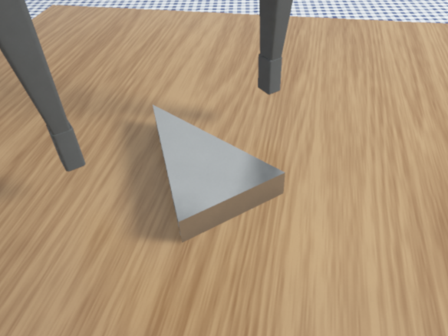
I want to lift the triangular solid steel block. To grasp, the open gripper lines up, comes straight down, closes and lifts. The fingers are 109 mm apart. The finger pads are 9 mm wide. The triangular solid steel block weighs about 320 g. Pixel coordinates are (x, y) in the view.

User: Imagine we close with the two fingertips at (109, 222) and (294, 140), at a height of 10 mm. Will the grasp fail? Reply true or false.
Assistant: false
